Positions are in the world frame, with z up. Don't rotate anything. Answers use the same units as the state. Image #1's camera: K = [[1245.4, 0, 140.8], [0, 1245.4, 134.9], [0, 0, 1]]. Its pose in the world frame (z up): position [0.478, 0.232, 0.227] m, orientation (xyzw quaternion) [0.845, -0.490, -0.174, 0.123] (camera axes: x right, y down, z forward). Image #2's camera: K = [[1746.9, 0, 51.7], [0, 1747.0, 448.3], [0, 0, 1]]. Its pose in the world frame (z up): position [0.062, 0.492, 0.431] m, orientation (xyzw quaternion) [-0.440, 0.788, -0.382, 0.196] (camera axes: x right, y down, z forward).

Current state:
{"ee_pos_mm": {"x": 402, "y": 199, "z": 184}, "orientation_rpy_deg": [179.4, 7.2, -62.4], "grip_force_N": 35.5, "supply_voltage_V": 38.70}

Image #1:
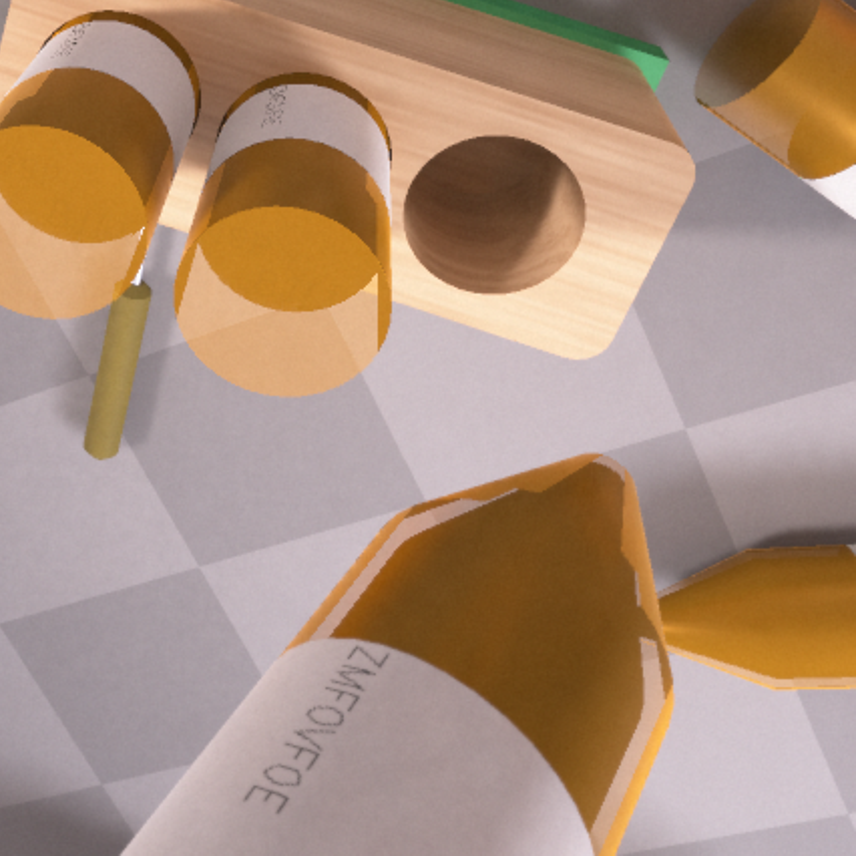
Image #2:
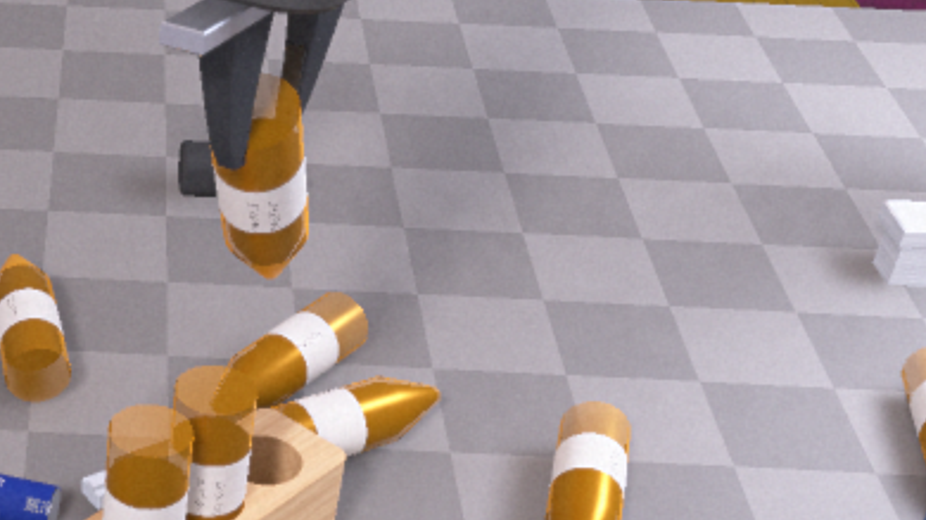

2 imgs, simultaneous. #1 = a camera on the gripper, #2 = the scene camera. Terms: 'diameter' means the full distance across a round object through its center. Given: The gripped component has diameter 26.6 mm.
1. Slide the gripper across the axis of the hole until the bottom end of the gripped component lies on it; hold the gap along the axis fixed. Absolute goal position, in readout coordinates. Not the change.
{"x": 394, "y": 199, "z": 184}

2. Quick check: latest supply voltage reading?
38.70 V

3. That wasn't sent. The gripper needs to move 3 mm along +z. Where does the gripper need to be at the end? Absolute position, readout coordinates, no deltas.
{"x": 402, "y": 199, "z": 187}
